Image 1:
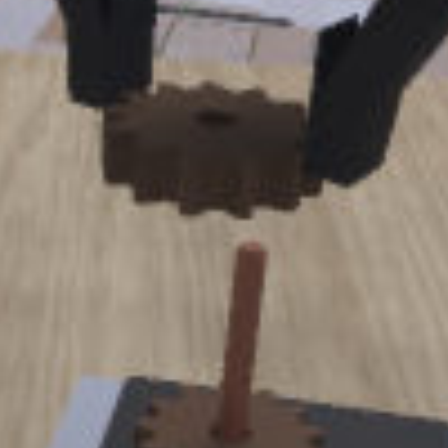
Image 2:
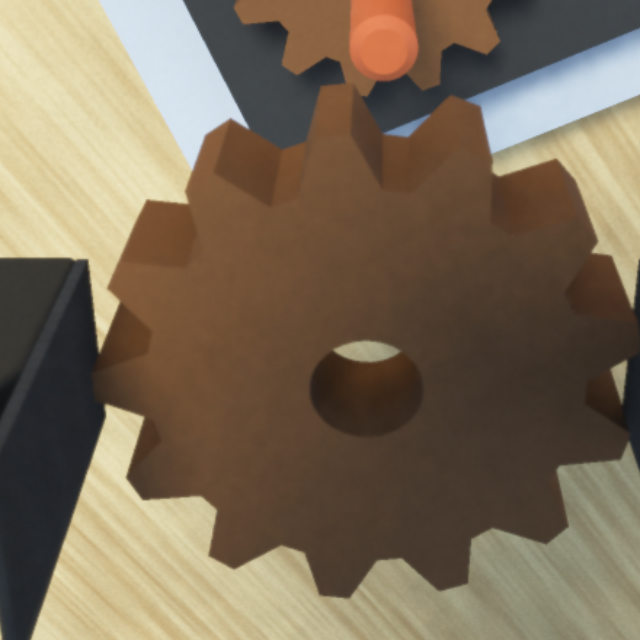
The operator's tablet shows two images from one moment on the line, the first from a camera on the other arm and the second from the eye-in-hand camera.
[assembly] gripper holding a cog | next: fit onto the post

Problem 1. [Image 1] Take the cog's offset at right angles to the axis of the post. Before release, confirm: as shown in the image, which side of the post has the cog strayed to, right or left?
Left
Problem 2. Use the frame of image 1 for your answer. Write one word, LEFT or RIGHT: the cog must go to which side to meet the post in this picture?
RIGHT
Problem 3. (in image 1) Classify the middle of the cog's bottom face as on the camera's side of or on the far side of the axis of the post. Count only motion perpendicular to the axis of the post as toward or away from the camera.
Camera's side
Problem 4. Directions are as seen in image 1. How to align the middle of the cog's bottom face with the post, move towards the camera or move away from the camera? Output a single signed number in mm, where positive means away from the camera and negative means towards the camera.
15.0
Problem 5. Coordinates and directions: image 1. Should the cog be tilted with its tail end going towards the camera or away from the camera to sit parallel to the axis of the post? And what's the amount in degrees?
0°
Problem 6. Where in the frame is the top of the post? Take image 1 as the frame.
(252, 246)
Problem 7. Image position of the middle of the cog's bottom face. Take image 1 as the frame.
(211, 172)
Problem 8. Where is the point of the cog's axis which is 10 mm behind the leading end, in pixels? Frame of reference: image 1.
(215, 126)
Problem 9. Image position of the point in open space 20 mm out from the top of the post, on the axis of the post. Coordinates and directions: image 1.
(262, 161)
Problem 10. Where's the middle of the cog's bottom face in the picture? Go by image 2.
(367, 318)
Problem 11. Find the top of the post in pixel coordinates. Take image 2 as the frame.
(384, 51)
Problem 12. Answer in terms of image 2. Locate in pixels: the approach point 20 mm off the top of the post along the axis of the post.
(387, 122)
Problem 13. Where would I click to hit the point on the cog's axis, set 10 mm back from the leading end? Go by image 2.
(366, 379)
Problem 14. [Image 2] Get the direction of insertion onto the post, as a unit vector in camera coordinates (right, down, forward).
[0.00, -0.43, 0.90]
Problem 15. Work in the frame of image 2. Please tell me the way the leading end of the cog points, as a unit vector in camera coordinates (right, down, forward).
[0.01, -0.43, 0.90]
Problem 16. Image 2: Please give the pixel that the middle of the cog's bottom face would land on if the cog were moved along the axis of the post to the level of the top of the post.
(367, 211)
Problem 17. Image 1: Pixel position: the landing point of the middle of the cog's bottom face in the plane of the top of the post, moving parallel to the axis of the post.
(202, 272)
